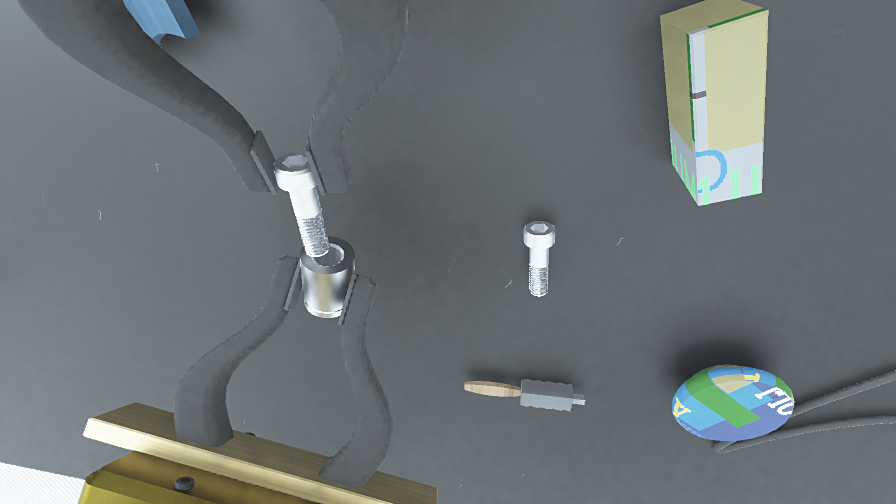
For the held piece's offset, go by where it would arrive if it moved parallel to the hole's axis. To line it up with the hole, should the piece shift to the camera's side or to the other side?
the camera's side

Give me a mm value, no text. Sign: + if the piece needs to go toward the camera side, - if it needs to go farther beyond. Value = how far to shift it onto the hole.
1.0

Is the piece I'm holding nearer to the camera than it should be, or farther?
It's farther than it should be.

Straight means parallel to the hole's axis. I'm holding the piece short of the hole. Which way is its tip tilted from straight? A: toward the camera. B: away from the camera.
A

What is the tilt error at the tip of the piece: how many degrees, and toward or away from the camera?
4° toward the camera

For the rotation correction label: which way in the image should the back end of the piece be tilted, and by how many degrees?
Right, 8°

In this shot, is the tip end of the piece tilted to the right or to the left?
It's tilted to the right.

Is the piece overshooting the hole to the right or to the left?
left

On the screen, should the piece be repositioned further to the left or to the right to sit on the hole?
It should be repositioned further to the right.

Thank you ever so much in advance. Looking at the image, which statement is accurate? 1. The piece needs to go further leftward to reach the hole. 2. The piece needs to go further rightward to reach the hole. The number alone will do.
2
